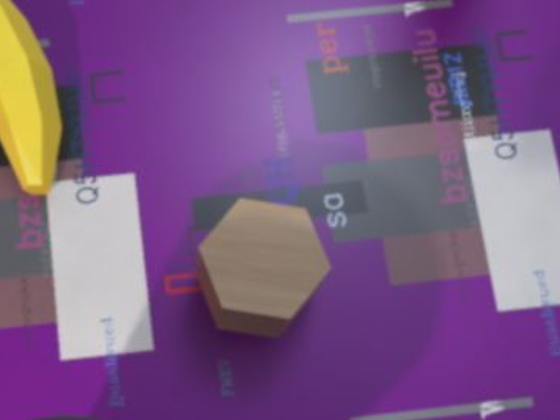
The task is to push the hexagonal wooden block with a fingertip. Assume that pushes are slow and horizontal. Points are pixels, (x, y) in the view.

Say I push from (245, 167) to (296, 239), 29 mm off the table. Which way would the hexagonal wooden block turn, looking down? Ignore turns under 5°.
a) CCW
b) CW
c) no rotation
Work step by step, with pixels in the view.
In the view, it goes mostly down.
The center of mass is at (259, 271). Projected to the push's height, it's at (263, 262).
The push's line passes right of the center of mass.
Pushing down, right of the center of mass, turns it clockwise.
Answer: b
